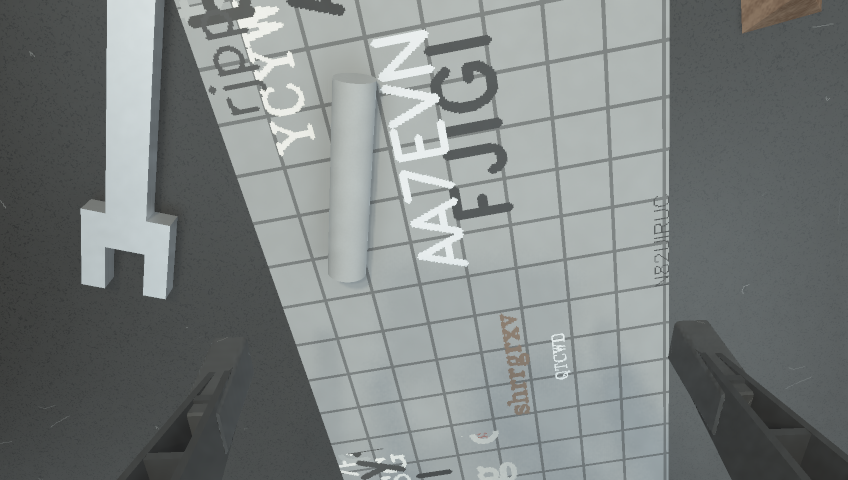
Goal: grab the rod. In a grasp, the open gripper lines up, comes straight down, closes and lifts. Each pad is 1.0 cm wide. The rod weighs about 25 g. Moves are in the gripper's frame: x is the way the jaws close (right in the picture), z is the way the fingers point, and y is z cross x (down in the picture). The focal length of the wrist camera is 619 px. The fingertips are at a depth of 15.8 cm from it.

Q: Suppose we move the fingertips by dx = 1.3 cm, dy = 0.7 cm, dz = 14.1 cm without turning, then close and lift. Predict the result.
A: A finger hits the rod on the way in.

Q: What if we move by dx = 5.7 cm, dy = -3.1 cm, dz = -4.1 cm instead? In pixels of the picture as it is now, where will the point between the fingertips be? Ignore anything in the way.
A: (811, 338)

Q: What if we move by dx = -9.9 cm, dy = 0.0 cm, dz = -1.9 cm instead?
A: (31, 414)

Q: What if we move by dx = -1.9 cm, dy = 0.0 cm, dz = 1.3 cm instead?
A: (386, 320)

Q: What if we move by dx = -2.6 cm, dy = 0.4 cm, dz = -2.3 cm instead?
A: (355, 430)

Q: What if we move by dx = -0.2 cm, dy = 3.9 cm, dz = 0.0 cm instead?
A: (453, 456)

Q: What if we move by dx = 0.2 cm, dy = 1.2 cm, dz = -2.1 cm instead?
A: (477, 443)
